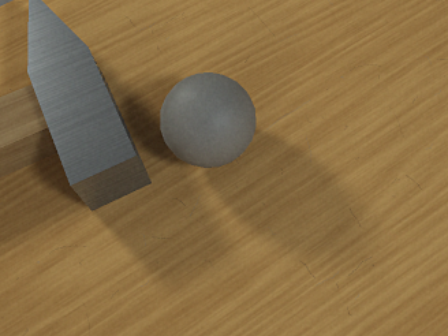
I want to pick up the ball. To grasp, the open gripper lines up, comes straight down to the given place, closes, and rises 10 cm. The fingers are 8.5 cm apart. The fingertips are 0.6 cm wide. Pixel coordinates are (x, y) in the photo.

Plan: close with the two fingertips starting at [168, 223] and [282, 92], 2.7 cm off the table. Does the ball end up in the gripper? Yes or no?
No
